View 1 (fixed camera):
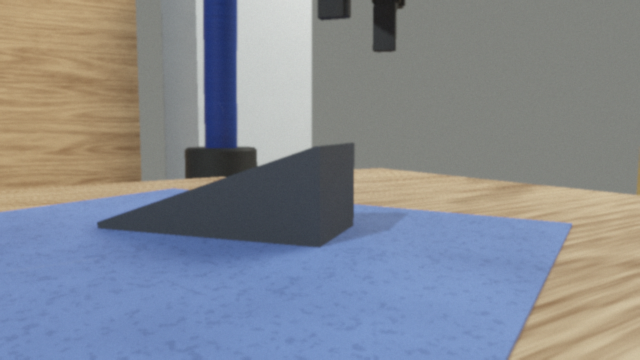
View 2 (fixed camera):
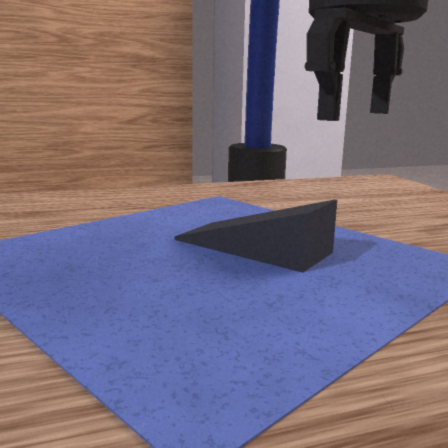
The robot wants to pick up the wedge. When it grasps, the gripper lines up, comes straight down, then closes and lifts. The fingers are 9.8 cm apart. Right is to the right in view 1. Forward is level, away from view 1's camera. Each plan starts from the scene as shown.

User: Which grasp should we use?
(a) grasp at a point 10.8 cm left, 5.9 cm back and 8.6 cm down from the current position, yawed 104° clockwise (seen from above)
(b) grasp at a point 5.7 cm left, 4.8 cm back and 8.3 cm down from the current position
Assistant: (b)

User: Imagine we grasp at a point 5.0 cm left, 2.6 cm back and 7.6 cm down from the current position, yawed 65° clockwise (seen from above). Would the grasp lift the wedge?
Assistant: No

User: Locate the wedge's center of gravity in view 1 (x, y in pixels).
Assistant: [257, 200]

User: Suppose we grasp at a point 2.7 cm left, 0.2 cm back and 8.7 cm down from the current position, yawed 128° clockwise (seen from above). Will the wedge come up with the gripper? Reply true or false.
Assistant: false

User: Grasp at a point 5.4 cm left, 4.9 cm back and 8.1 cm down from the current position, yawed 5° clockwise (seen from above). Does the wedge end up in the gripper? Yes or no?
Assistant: Yes

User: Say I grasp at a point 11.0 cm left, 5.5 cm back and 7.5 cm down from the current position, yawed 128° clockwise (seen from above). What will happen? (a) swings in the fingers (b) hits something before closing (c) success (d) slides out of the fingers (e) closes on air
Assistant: e

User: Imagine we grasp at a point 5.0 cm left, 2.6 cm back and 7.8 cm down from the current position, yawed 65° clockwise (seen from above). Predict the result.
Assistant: It slips out of the fingers as they lift.

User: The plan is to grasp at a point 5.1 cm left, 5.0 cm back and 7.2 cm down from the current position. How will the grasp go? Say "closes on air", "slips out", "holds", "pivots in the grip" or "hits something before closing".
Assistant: holds

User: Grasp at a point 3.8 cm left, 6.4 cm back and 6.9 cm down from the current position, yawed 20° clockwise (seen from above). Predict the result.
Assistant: It's held firmly, and lifts cleanly.

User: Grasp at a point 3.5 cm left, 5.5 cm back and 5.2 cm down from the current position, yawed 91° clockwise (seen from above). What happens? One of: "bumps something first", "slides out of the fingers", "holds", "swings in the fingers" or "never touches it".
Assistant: never touches it
